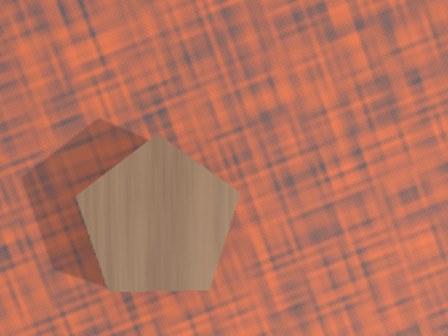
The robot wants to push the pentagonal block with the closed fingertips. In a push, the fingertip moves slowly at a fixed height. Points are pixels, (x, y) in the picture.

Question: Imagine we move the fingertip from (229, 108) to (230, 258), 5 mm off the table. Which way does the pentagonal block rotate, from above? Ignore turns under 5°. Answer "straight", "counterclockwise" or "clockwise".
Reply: clockwise
